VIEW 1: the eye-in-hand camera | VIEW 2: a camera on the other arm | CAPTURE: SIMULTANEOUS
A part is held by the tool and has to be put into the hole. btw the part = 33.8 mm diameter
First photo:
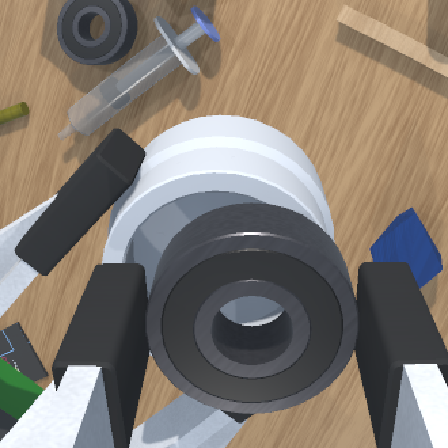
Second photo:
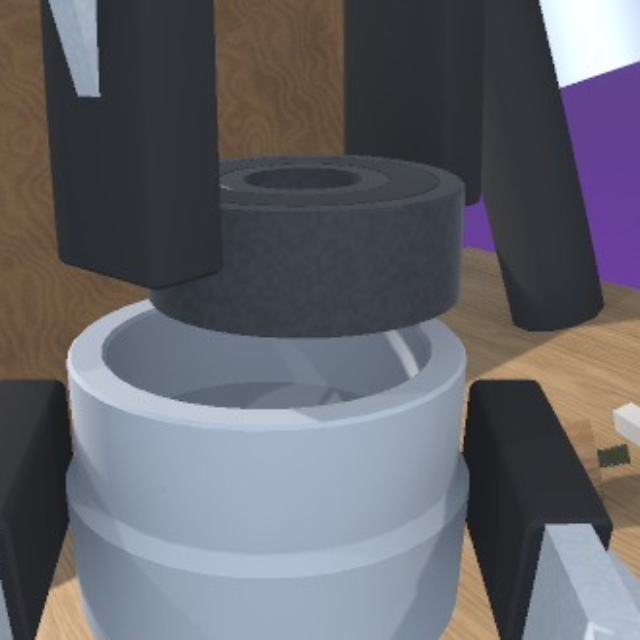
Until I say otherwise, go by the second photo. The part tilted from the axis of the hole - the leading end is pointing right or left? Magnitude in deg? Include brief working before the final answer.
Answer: Leading end at (304,285)
10 mm back along its center line: (303,195)
If it were straight, that would be at (304,195)
The difference has a component of 1.5 px left
At about 9.51 px/mm, that's 1.5 / 9.51 = 0.2 mm
Its rear end leans asin(0.2 / 10) = 1° that way, so its leading end points right
Final answer: right, 1°

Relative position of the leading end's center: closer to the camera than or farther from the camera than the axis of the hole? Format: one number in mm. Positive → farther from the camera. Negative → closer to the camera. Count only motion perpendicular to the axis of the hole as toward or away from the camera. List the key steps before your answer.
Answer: The second photo: leading end at (304,285), hole at (266,340)
The first photo: leading end at (251,294), hole at (217,282)
Let g be the gap along the axis, d the offset away from the second photo's camera, and s the offset to the right in the second photo
s ≈ 4.0 mm
In the second photo it looks 6.0 mm out along the axis: 0.94 g + 0.35 d - 0.01 s = 6.0
In the first photo it looks 1.6 mm out along the axis: 0.49 g - 0.66 d + 0.57 s = 1.6
Solving: g = 4.7 mm, d = 4.5 mm
Final answer: 4.5
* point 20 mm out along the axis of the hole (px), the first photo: (213,346)
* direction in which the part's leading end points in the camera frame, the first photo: [0.01, -0.46, 0.89]
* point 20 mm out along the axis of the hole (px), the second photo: (265,152)
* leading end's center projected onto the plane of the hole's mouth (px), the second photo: (303,326)
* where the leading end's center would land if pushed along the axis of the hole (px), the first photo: (251,281)

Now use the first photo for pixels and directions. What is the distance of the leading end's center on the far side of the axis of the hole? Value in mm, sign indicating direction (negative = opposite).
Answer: -0.5

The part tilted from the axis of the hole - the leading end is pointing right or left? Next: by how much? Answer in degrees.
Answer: 0°
